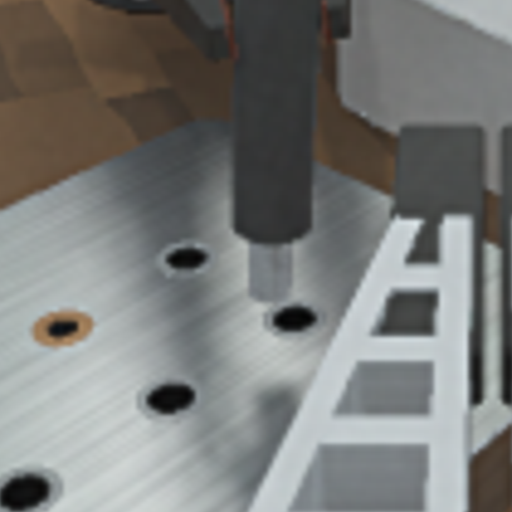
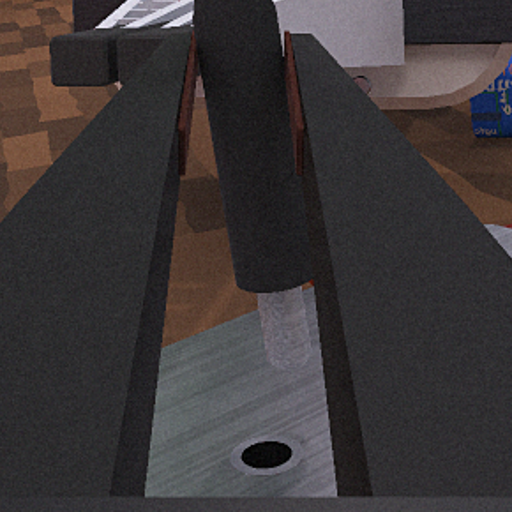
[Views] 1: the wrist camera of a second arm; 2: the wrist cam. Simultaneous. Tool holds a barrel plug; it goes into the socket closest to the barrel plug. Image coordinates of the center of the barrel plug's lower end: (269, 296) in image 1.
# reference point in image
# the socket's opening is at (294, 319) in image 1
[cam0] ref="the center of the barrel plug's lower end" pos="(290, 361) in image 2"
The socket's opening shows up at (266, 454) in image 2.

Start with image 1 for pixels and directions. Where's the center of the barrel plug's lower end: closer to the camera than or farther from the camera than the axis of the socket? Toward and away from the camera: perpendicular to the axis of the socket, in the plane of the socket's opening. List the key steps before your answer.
Image 1: tip at (269, 296), socket at (294, 319)
Image 2: tip at (290, 361), socket at (266, 454)
Let g be the gap along the axis, d the offset away from image 1's camera, and s the offset to the right in image 1
s ≈ -3.2 mm
In image 1 it looks 3.0 mm out along the axis: 0.8 g + 0.6 d + 0.01 s = 3.0
In image 2 it looks 10.0 mm out along the axis: 0.87 g - 0.48 d + 0.07 s = 10.0
Solving: g = 8.4 mm, d = -6.1 mm
Answer: Closer
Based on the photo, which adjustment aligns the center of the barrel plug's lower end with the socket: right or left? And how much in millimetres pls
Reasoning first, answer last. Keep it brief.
Tip at (269, 296), socket at (294, 319)
Gap along the axis ≈ 8.3 mm
Pushed straight in, it lands at (271, 348)
Its miss has a component of 24.1 px left
Scale that way ≈ 7.6 px/mm
Offset = 24.1 / 7.6 = 3.2 mm
Answer: Right, 3.2 mm
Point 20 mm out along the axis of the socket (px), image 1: (290, 193)
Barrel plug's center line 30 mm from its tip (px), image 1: (275, 88)
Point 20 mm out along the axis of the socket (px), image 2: (249, 290)
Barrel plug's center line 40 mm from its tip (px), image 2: (238, 40)
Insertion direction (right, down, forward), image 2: [0.10, 0.99, 0.10]
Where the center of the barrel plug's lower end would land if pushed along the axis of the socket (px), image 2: (297, 427)
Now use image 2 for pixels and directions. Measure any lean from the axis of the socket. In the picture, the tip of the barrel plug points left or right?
right
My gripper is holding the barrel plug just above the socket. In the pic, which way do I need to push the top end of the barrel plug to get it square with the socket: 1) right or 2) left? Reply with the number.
1
